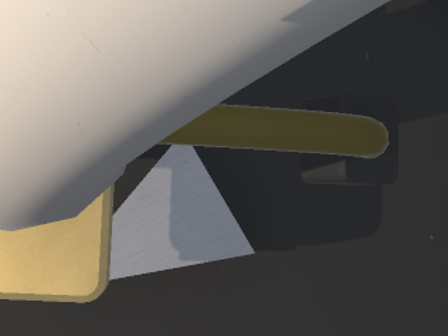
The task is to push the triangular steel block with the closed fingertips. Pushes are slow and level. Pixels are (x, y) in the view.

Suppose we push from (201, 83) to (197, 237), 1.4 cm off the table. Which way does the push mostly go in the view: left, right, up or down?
down

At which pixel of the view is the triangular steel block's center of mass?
(163, 224)

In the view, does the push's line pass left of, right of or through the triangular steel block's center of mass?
Right of it

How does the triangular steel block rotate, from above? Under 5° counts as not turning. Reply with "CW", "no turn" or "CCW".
CW
